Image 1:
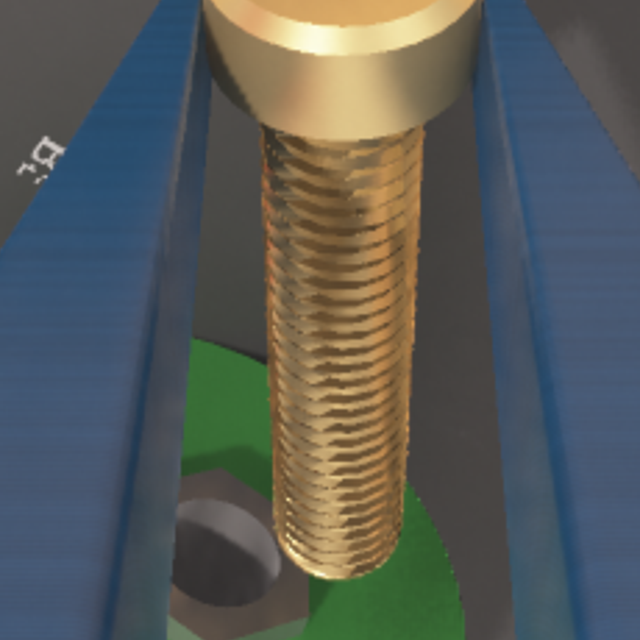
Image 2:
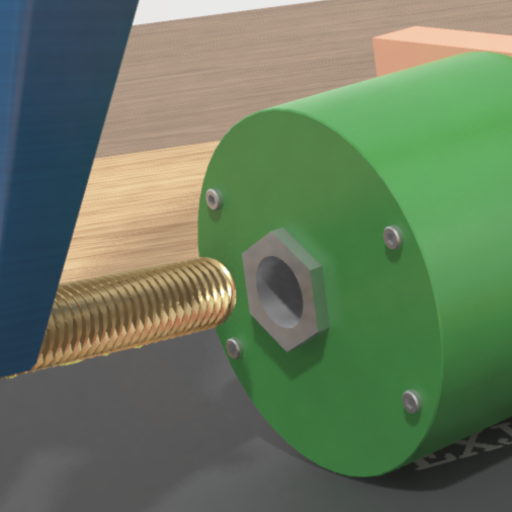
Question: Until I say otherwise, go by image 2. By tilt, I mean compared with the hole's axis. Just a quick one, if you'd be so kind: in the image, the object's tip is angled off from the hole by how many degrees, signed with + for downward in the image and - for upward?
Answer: +4°

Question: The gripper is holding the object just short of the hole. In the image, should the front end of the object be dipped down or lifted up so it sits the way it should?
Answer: up

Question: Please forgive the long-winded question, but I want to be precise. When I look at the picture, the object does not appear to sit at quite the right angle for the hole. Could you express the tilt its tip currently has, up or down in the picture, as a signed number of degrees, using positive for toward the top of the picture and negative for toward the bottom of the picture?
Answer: -4°

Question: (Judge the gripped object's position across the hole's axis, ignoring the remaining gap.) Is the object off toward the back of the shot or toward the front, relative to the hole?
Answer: Toward the back

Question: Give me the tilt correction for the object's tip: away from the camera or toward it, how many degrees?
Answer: Toward the camera, 21°

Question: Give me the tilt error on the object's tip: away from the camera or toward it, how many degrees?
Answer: Away from the camera, 21°

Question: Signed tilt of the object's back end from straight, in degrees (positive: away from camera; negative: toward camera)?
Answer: -21°

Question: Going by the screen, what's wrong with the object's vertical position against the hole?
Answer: It's high

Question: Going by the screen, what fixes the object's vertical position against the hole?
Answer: Bring it lower

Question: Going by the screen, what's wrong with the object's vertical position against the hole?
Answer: It's high
